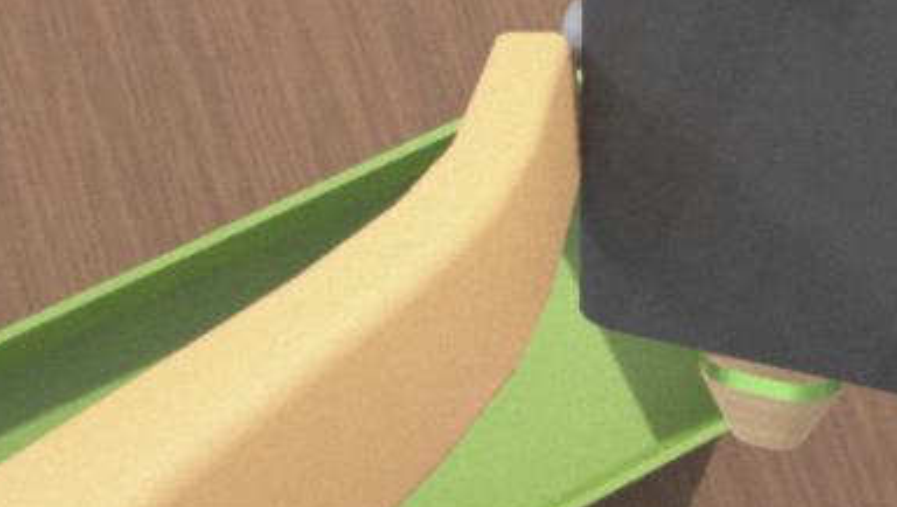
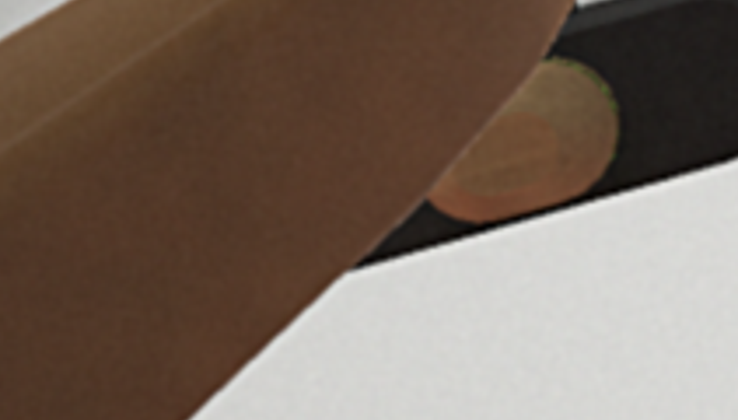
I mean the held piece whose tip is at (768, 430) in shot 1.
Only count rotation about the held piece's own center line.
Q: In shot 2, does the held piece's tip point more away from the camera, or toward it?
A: toward
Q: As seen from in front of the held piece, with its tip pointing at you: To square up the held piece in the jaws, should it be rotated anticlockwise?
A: no
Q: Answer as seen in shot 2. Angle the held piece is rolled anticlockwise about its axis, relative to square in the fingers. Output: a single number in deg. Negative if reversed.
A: 16
